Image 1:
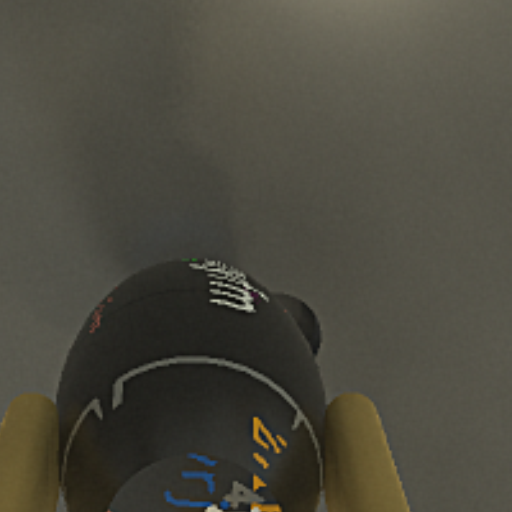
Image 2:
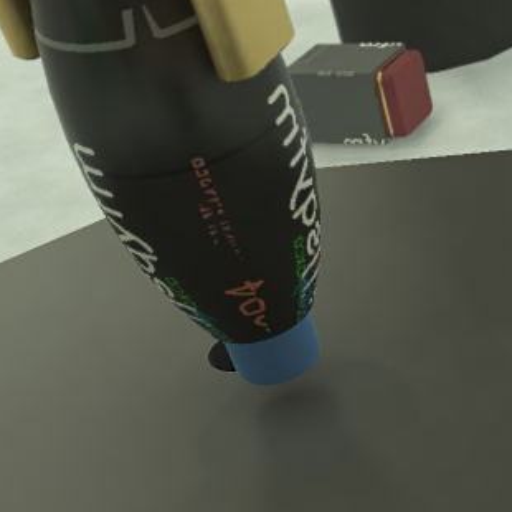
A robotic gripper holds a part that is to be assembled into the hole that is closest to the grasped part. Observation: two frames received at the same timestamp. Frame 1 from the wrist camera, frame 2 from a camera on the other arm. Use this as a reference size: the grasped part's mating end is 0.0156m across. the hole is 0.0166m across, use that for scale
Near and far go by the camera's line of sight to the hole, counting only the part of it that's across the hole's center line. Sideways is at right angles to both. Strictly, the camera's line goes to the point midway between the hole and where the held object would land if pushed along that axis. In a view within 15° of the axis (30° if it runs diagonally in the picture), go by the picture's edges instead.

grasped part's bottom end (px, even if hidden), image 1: x=188, y=305
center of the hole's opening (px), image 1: x=271, y=338
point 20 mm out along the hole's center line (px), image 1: x=285, y=393
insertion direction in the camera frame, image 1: [-0.06, -0.38, 0.92]
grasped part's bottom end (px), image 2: x=279, y=357
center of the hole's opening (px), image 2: x=251, y=347
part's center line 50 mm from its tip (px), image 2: x=180, y=108
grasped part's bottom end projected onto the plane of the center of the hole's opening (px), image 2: x=287, y=381
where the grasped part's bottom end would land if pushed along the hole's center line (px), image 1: x=186, y=292
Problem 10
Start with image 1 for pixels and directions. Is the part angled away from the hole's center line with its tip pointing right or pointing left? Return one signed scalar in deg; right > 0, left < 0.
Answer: 1
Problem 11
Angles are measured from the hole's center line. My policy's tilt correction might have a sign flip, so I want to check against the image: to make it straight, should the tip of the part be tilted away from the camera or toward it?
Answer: The tip should be tilted toward the camera.
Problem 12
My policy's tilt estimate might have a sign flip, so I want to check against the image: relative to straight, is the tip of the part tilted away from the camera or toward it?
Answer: The tip is tilted away from the camera.
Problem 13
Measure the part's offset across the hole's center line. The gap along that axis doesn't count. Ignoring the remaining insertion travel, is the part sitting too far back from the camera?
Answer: No.
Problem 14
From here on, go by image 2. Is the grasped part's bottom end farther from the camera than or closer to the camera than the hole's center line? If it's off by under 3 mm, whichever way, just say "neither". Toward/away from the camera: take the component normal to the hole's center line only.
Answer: closer
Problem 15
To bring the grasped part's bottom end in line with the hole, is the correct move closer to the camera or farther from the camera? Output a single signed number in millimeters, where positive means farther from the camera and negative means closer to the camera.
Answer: 16.0
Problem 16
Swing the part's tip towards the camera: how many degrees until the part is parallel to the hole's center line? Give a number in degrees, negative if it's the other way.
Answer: 6
